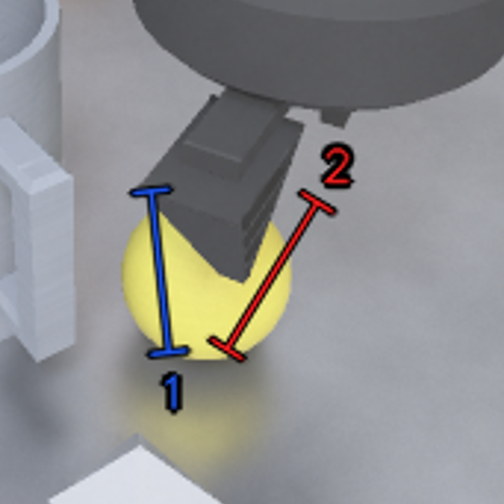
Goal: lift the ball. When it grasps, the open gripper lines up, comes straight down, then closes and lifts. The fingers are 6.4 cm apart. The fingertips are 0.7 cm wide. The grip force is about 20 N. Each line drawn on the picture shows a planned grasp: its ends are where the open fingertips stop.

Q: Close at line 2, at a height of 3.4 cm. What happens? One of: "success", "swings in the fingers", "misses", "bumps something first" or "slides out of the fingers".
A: slides out of the fingers
